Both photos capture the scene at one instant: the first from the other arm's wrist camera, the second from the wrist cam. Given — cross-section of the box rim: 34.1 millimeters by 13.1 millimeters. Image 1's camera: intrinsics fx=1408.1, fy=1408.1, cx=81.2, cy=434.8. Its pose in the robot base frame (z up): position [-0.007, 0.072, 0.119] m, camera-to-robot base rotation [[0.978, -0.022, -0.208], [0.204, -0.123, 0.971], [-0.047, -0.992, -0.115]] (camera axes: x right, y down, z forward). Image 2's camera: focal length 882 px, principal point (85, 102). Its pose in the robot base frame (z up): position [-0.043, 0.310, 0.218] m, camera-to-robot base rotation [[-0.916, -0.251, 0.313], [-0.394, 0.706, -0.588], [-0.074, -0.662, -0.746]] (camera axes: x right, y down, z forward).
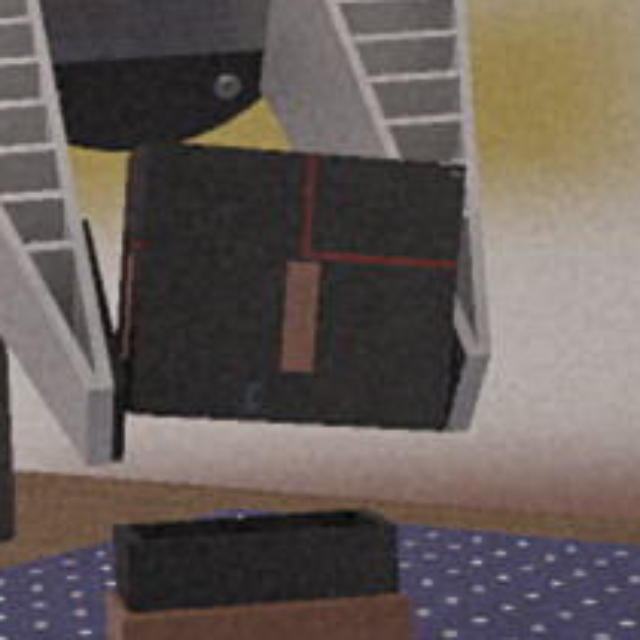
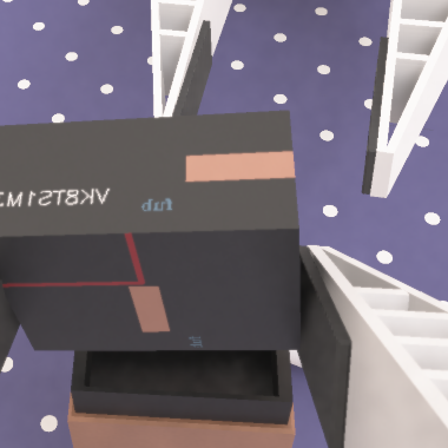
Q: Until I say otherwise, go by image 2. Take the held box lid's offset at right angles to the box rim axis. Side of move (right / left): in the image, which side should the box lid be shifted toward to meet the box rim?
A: Right
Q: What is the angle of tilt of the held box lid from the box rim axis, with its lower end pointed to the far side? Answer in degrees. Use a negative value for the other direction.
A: +1
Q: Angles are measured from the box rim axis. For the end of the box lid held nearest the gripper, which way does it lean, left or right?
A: left
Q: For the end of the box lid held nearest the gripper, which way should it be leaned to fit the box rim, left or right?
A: right
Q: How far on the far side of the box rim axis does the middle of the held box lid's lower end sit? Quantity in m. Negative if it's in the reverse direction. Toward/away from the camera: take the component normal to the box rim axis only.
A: +0.0029
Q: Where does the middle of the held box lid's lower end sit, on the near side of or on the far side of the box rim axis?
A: Far side
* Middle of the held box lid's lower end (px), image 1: (272, 418)
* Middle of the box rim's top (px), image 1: (251, 524)
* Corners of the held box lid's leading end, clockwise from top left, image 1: (111, 406), (396, 421), (444, 432), (131, 415)
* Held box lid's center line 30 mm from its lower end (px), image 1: (289, 176)
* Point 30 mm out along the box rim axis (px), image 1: (243, 289)
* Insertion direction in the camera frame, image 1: [0.05, 0.99, 0.12]
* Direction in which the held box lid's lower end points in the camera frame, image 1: [-0.06, 1.00, 0.08]
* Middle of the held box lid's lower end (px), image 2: (165, 296)
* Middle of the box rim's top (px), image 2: (180, 356)
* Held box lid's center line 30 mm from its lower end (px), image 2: (136, 181)
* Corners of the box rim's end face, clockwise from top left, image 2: (78, 314), (287, 323), (293, 402), (70, 390)
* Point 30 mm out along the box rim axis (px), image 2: (182, 256)
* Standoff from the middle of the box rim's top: 0.0137 m
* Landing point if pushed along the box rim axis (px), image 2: (165, 339)
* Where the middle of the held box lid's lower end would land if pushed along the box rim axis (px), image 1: (275, 527)
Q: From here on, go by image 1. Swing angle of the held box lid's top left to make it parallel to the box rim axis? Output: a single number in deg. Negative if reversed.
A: +6
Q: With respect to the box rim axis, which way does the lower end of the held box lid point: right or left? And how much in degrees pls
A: Left, 6 degrees
